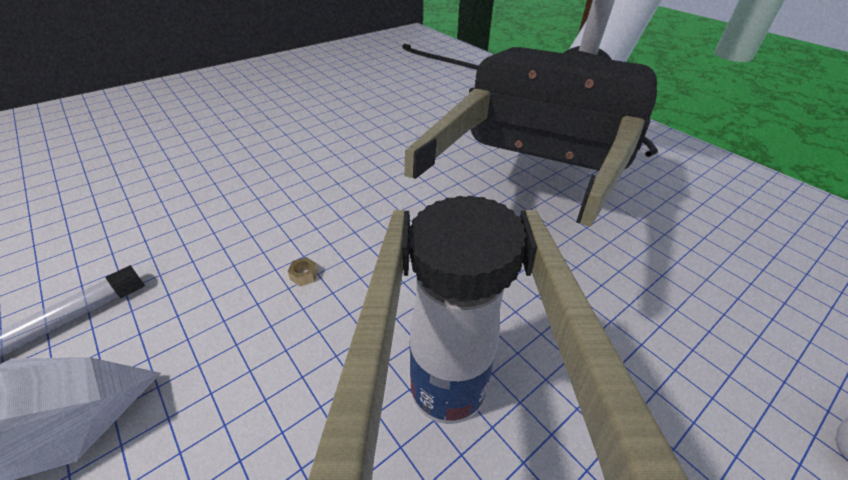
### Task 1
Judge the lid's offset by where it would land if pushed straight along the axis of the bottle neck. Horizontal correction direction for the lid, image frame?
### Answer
left
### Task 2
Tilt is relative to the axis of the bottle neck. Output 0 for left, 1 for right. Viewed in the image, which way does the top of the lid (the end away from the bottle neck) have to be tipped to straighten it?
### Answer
1
